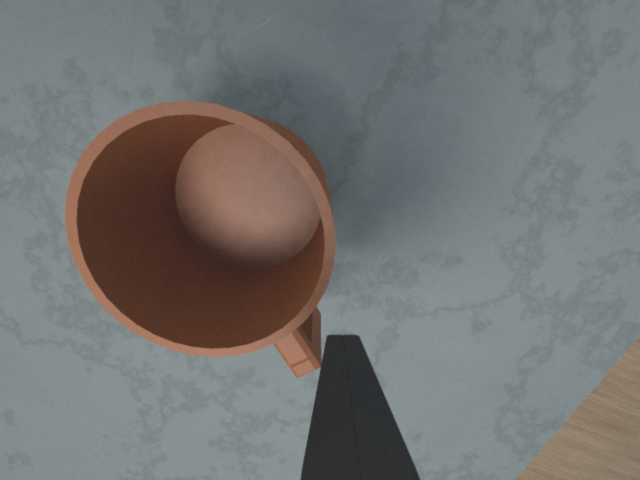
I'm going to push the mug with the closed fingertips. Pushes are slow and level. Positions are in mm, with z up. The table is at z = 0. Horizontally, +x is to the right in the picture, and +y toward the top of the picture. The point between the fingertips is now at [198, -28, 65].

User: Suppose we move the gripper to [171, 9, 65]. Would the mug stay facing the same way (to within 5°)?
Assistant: No
